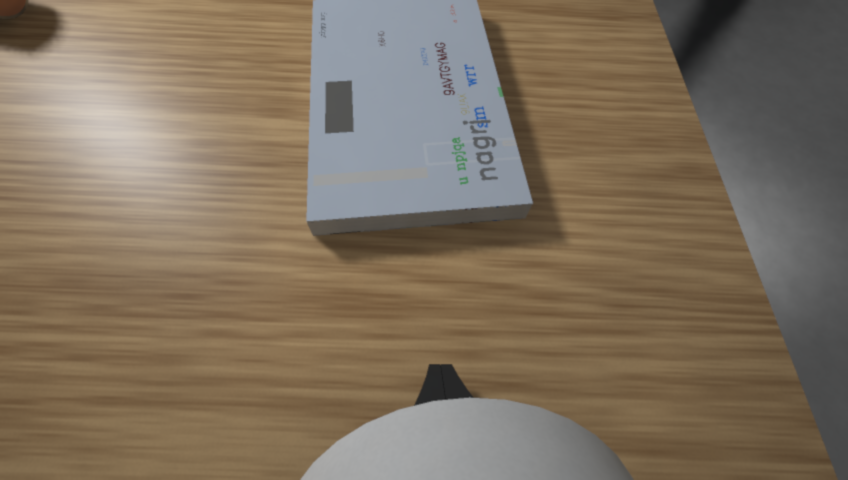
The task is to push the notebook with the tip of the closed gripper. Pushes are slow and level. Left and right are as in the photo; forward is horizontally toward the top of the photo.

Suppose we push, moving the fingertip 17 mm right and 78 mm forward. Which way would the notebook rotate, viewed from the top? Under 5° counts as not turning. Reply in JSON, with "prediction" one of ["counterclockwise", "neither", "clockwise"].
{"prediction": "counterclockwise"}
